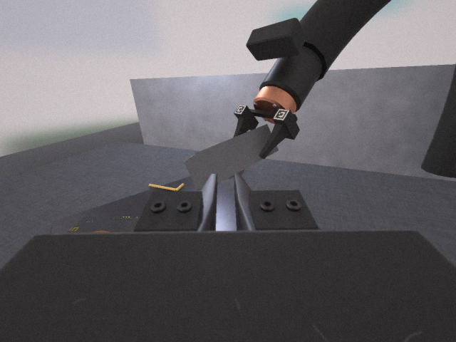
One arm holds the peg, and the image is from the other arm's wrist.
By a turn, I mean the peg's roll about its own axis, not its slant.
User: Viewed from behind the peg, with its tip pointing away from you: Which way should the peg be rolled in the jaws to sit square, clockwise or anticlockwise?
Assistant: anticlockwise
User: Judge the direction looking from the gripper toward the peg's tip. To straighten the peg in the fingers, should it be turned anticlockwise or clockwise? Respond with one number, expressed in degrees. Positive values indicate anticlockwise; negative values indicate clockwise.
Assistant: +30
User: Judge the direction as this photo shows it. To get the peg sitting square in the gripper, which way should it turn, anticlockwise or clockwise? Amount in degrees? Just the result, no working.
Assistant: clockwise, 30°
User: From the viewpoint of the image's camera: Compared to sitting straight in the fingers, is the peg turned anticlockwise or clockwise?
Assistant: anticlockwise
